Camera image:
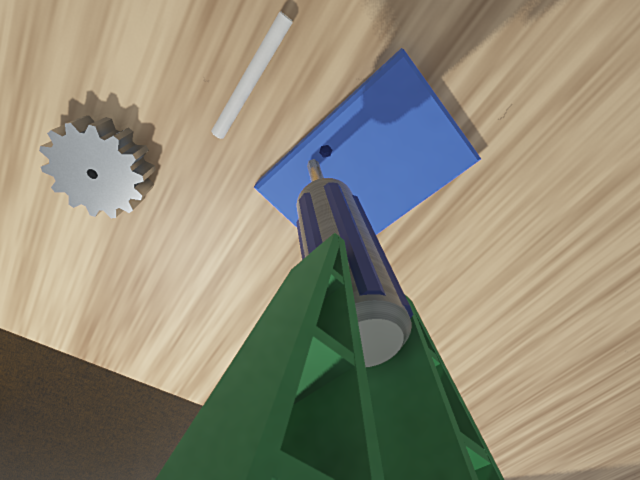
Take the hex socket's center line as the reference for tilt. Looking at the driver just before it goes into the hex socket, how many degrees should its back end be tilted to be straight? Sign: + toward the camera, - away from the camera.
+2°
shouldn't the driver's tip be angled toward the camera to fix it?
no
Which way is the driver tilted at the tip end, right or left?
Left
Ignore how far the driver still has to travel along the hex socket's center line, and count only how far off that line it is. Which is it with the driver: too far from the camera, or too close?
Too far from the camera, 6 mm.
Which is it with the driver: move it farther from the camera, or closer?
Move it closer to the camera, 6 mm.
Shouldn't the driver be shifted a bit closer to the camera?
Yes
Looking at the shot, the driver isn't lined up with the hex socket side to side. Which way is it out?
Left
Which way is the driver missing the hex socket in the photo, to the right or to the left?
It's missing it to the left.
